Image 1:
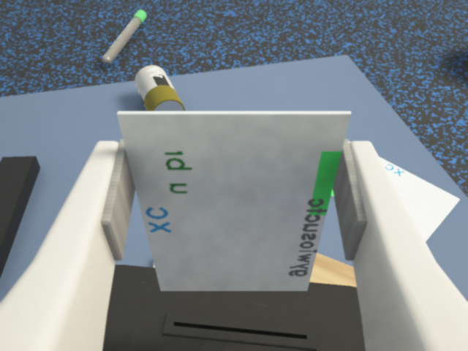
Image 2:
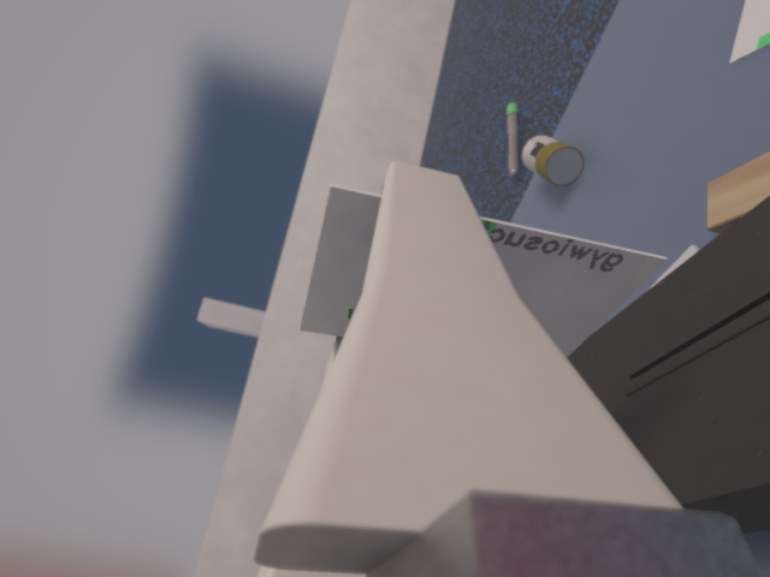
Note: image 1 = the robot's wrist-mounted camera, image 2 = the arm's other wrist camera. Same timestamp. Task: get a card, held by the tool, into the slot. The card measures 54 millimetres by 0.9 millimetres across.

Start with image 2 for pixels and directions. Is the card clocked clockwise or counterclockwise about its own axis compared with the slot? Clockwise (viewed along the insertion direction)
Counterclockwise

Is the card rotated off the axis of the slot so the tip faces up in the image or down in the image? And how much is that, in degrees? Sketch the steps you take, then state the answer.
Tip at (603, 321)
50 mm back along its center line: (443, 292)
If it were straight, that would be at (443, 280)
The difference has a component of 11.9 px down in the image
At about 3.62 px/mm, that's 11.9 / 3.62 = 3.3 mm
Its rear end leans asin(3.3 / 50) = 4° that way, so its tip points up in the image
Answer: 4° up

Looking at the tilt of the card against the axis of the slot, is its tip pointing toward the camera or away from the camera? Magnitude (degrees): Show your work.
Tip at (603, 321)
50 mm back along its center line: (443, 292)
If it were straight, that would be at (443, 280)
The difference has a component of 2.6 px toward the camera
At about 0.96 px/mm, that's 2.6 / 0.96 = 2.7 mm
Its rear end leans asin(2.7 / 50) = 3° that way, so its tip points away from the camera
Answer: 3° away

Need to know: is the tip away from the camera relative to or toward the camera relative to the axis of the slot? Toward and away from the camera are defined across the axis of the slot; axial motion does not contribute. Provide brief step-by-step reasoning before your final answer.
Image 2: tip at (603, 321), slot at (692, 341)
Image 1: tip at (233, 290), slot at (239, 330)
Let g be the gap along the axis, d the offset away from image 2's camera, and s the offset downward in image 2
s ≈ 1.0 mm
In image 2 it looks 22.3 mm out along the axis: 0.74 g + 0.68 d = 22.3
In image 1 it looks -2.6 mm across the axis (right is positive): -0.72 d - 0.69 s = -2.6
Solving: g = 27.7 mm, d = 2.7 mm
Answer: Away

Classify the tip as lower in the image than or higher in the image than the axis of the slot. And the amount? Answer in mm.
1.0 mm lower

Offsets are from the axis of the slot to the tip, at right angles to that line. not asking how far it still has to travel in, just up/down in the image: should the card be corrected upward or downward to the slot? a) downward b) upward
b

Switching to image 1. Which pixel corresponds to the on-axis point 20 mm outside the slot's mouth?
(240, 304)

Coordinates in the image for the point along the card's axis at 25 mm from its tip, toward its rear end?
(233, 253)

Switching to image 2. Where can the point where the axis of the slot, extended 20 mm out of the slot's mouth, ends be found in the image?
(633, 325)

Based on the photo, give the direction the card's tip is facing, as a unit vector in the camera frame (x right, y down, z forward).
[0.97, 0.17, 0.19]

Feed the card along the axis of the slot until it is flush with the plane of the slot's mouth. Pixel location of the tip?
(684, 342)

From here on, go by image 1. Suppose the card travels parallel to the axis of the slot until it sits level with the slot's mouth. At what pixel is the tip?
(233, 327)

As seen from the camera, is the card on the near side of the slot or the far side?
far

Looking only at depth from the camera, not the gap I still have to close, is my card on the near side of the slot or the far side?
It's on the far side.
